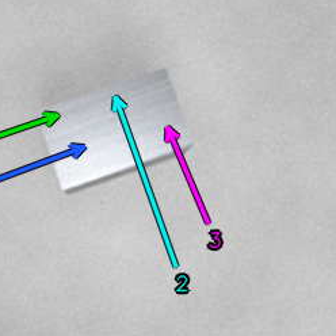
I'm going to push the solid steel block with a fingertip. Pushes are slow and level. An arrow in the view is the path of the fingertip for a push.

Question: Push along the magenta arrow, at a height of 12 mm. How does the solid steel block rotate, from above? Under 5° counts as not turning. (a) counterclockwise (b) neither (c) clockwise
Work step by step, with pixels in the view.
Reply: The push goes from (207, 222) to (168, 128).
In the view, it goes mostly up.
The center of mass is at (114, 134).
The push's line passes right of the center of mass.
Pushing up, right of the center of mass, turns it counterclockwise.
Answer: a
